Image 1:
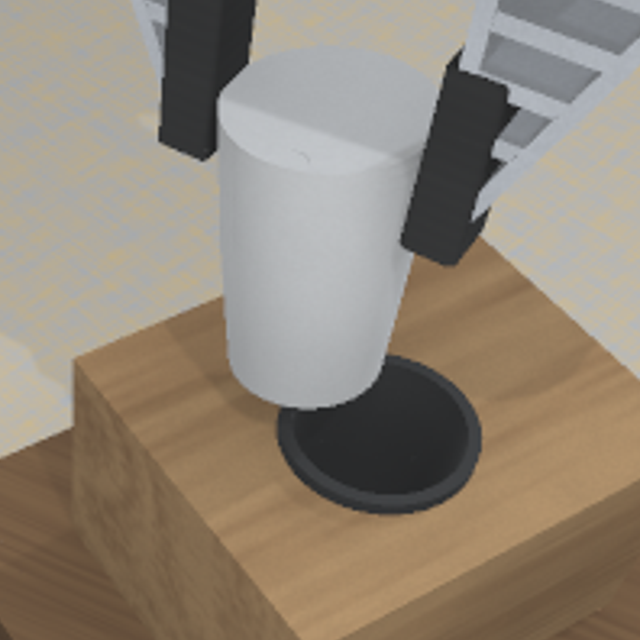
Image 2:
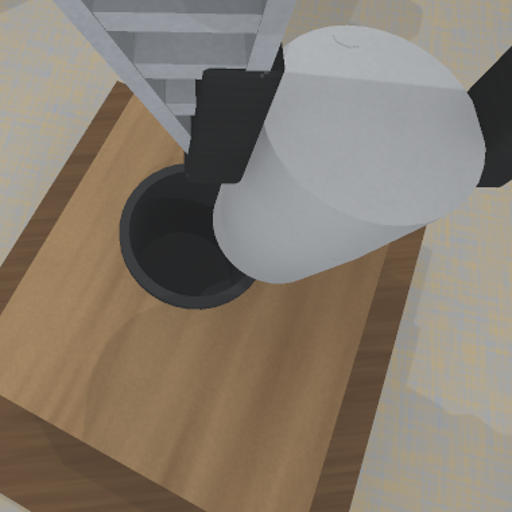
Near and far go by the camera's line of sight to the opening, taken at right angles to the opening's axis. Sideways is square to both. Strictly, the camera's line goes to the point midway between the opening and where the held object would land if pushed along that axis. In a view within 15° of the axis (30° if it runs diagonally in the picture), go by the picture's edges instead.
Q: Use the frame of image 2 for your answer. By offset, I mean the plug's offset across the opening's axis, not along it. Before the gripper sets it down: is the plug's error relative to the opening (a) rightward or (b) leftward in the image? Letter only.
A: a

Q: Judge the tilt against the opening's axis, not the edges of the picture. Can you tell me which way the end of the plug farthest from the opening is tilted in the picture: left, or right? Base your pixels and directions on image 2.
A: Right

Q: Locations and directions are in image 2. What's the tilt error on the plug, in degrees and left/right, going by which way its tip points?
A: 5° left

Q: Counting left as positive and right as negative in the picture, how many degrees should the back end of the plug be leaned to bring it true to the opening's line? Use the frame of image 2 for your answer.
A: 5°
